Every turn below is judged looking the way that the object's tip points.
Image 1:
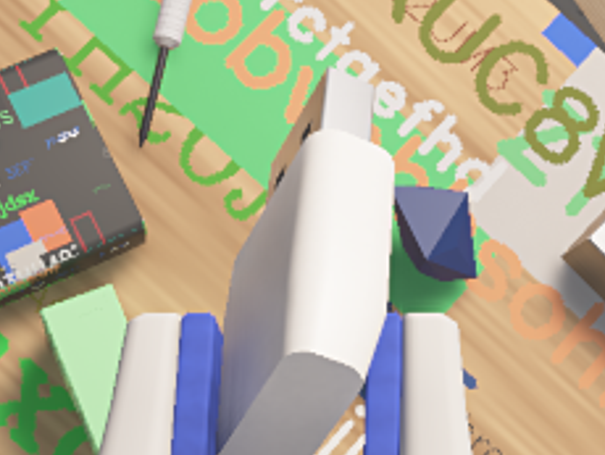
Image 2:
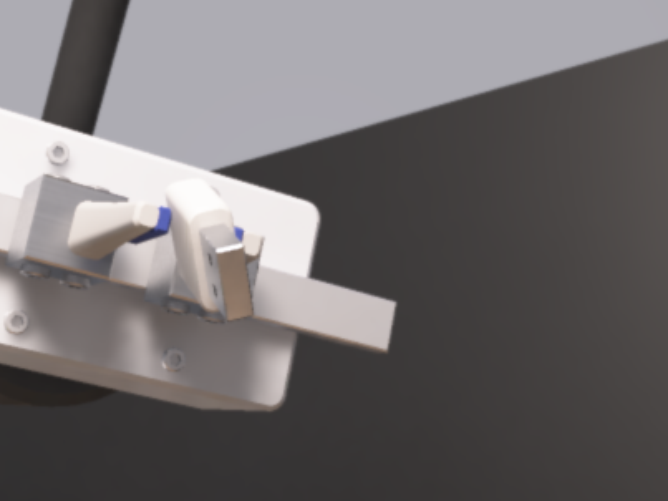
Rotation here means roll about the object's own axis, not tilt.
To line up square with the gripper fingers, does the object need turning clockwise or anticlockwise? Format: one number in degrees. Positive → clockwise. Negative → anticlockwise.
-29
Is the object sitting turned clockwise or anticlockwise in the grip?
Clockwise
